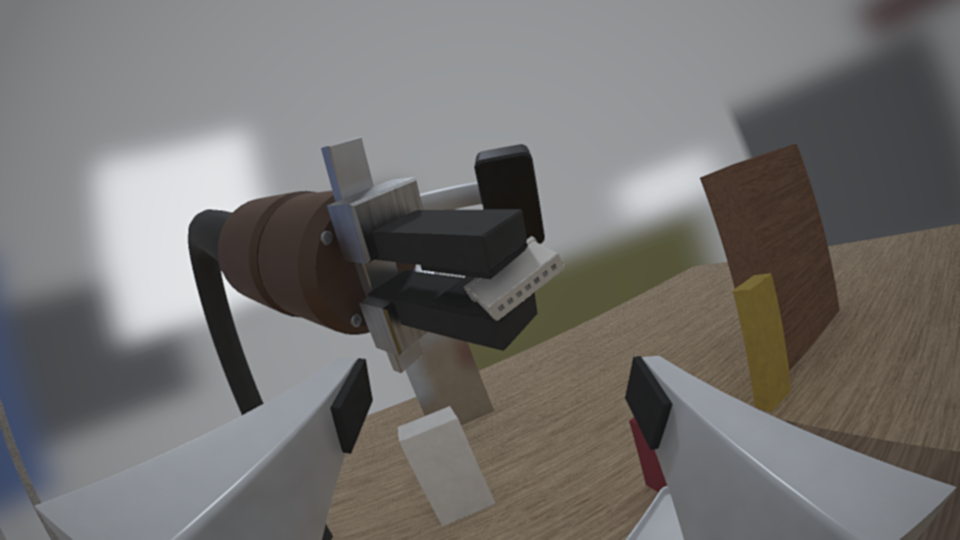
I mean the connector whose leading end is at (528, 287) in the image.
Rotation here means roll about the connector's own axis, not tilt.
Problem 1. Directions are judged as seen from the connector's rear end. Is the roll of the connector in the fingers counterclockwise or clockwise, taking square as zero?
Clockwise
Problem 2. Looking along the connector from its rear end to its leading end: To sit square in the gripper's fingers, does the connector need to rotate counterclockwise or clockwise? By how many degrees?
19° counterclockwise
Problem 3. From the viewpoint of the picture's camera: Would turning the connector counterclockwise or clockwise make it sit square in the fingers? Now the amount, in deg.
19° clockwise
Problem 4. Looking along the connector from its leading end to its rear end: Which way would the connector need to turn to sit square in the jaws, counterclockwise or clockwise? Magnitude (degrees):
19° clockwise
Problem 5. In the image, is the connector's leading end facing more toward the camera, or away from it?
Toward
